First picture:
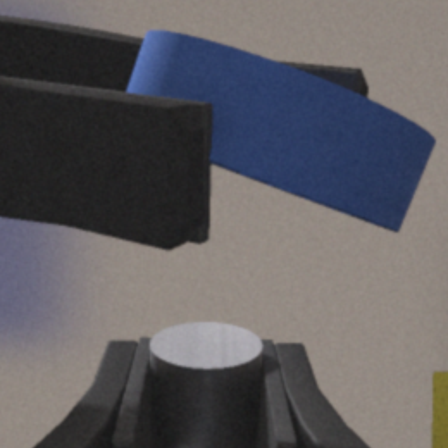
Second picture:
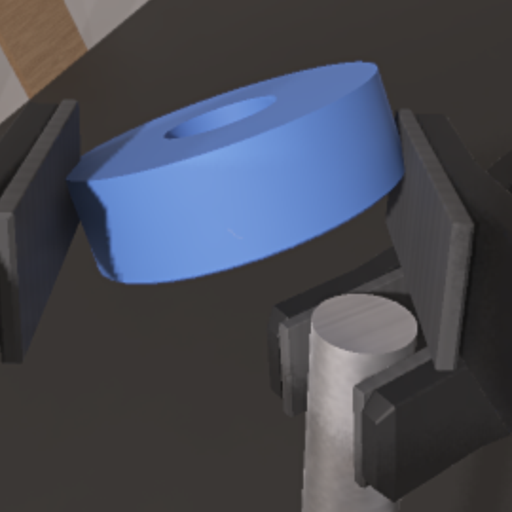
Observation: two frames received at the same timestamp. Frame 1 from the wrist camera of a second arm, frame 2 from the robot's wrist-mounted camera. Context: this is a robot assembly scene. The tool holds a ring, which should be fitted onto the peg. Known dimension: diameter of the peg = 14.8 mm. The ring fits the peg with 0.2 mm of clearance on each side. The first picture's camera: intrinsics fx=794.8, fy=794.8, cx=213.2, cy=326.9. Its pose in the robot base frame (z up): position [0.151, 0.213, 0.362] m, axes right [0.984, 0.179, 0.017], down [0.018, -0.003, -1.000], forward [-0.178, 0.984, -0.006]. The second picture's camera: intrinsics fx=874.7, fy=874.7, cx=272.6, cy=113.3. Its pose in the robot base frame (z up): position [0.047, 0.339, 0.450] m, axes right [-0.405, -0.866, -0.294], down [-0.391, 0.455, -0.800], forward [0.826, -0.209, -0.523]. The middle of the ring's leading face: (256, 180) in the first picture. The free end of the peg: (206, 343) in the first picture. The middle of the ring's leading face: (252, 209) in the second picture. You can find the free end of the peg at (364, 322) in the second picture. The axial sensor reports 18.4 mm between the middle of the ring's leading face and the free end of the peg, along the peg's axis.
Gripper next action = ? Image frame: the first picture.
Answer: Swing the ring's back end 18.8° to the left and 12.2° nearer to the camera, pivoting on its leading end. Move the ring 0.006 m to the left and 0.015 m nearer to the camera. Then push it straight on.
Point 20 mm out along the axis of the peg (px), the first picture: (208, 193)
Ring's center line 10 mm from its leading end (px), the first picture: (282, 110)
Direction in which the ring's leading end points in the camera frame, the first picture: [-0.35, 0.92, 0.18]
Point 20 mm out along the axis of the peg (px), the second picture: (373, 192)
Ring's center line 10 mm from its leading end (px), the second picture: (227, 137)
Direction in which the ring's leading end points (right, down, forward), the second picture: [0.32, 0.93, 0.17]
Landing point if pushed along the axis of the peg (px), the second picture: (250, 330)
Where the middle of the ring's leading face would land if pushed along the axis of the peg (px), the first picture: (251, 304)
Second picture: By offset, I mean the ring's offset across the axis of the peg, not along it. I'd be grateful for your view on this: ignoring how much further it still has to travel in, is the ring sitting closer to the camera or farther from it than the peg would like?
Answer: closer
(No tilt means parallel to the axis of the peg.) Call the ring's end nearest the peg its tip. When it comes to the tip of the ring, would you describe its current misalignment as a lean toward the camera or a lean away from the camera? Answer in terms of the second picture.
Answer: Toward
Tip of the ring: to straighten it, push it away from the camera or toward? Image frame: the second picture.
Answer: Away
